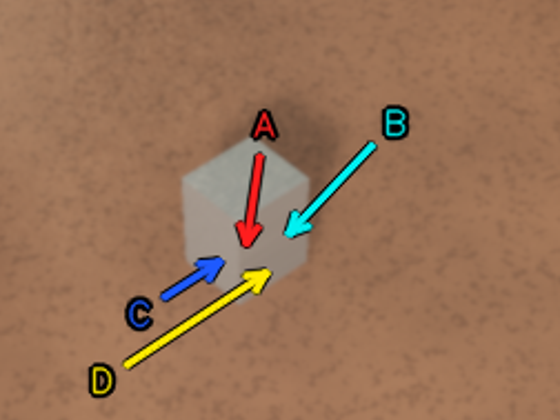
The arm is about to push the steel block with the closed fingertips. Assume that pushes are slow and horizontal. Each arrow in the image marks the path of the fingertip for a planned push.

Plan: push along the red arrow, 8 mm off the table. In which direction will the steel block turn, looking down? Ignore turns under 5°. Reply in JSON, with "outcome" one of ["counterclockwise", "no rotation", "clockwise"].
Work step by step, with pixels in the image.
The push goes from (259, 156) to (246, 243).
In the image, it goes mostly down.
The center of mass is at (246, 220). Projected to the push's height, it's at (246, 244).
The push's line passes through the center of mass.
Pushing down, through the center of mass, slides it with almost no turn.
Answer: {"outcome": "no rotation"}
